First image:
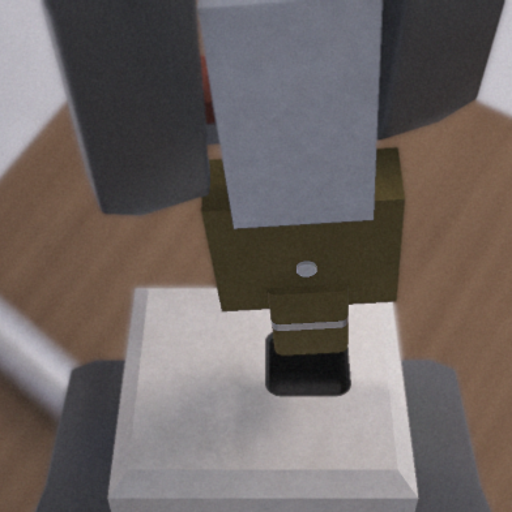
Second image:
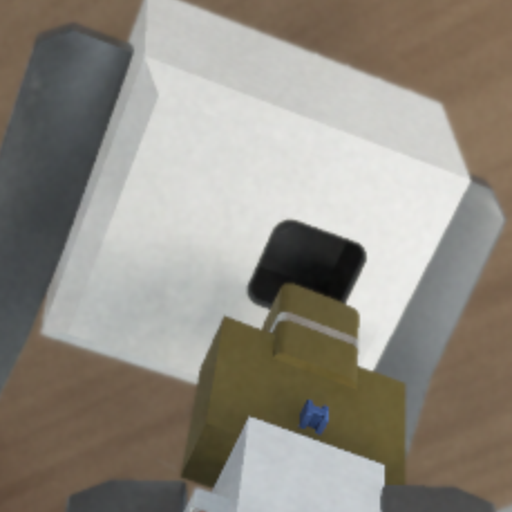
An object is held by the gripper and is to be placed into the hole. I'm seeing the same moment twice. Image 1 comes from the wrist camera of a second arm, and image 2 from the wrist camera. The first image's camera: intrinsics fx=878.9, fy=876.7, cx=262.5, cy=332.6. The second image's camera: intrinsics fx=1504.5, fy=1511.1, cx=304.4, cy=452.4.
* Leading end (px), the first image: [310, 324]
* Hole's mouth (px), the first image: [307, 362]
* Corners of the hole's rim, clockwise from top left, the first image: [268, 333], [343, 333], [348, 393], [269, 393]
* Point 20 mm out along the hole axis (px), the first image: [316, 210]
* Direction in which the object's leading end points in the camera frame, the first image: [0.08, 0.54, 0.84]
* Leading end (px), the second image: [307, 326]
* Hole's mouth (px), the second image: [306, 274]
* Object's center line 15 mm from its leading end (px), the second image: [296, 445]
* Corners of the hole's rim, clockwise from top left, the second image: [281, 219], [367, 250], [330, 326], [246, 297]
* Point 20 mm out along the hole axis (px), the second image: [326, 405]
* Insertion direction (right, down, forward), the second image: [-0.07, -0.56, 0.82]
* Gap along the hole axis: 7 mm
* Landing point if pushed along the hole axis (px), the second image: [301, 284]
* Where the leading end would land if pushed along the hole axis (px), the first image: [307, 370]

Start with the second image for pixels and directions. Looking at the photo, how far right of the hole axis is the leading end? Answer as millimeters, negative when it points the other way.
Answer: -1

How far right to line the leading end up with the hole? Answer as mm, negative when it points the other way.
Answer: 1

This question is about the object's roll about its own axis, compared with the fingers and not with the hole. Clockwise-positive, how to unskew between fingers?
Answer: -21.2°

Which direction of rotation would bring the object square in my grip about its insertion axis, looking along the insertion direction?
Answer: Counterclockwise

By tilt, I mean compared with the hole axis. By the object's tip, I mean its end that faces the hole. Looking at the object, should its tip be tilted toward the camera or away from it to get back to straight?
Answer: away

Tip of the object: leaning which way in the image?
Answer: Right

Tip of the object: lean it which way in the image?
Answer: Left

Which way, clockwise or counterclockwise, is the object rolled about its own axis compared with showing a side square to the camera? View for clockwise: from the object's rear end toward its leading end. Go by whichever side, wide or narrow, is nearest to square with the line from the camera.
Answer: Clockwise

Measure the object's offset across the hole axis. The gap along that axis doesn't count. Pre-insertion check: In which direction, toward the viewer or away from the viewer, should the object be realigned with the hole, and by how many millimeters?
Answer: Toward the viewer, 1 mm

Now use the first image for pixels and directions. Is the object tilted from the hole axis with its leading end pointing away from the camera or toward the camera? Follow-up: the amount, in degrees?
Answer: 7.4° away

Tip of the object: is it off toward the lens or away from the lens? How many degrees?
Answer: Away from the lens, 7.4°

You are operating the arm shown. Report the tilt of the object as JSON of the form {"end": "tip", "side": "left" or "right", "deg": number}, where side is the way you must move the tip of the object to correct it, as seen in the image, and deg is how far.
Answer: {"end": "tip", "side": "left", "deg": 4.0}

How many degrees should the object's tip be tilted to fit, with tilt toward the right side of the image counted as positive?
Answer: -4.0°
